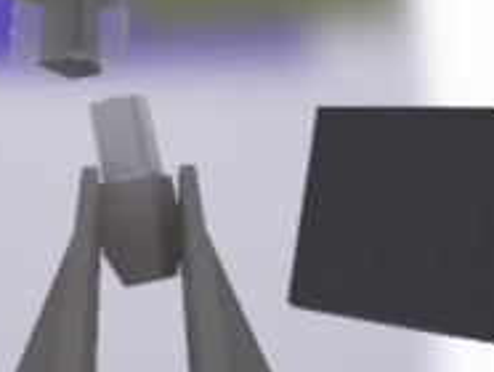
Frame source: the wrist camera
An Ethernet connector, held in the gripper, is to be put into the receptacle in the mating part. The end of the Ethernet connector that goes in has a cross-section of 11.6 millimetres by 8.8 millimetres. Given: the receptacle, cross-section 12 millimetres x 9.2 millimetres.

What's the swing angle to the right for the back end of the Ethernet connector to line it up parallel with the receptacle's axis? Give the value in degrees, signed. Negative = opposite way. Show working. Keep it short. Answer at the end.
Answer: Tip at (117, 103)
30 mm back along its center line: (148, 265)
If it were straight, that would be at (118, 268)
The difference has a component of 30.2 px to the right
At about 5.56 px/mm, that's 30.2 / 5.56 = 5.4 mm
Its back end leans asin(5.4 / 30) = 10° that way, so its tip points to the left
=> -10
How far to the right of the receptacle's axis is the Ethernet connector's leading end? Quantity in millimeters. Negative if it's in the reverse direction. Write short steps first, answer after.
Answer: Tip at (117, 103), receptacle at (70, 68)
Gap along the axis ≈ 8.8 mm
Pushed straight in, it lands at (117, 60)
Its miss has a component of 46.9 px to the right
Scale that way ≈ 4.84 px/mm
Offset = 46.9 / 4.84 = 9.7 mm
=> 9.7
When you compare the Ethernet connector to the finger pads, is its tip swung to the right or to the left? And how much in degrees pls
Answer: 10° left
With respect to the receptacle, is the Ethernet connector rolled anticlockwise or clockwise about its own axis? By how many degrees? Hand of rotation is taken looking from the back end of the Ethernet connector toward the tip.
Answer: 4° clockwise
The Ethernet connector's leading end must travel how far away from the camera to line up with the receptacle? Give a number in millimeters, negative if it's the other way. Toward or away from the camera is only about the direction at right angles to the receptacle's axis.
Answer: 6.0
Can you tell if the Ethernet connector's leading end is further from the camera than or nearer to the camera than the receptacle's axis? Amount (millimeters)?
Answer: 6.0 mm nearer
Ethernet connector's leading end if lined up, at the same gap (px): (69, 110)
